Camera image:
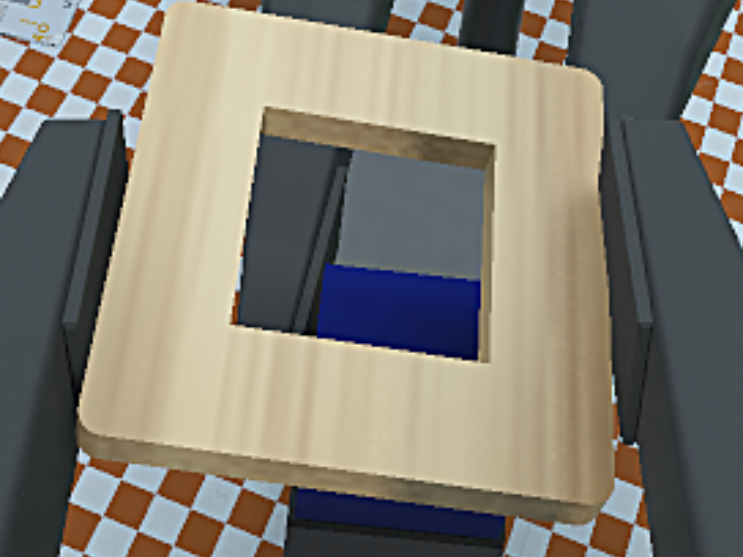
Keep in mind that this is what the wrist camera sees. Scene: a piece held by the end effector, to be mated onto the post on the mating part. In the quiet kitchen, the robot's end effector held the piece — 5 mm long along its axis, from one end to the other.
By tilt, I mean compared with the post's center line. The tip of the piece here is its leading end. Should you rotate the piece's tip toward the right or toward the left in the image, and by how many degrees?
Toward the right, 6°
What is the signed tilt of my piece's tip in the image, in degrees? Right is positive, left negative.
-6°
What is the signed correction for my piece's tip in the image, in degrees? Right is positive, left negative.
6°
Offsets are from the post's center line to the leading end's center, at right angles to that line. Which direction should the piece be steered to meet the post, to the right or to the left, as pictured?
It should be steered to the right.
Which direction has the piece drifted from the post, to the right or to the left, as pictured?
It has drifted to the left.
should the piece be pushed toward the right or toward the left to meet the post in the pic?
toward the right
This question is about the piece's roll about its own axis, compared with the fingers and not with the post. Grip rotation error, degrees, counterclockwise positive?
-4°
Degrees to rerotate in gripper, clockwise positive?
-4°
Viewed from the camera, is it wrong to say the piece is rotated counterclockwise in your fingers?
Yes
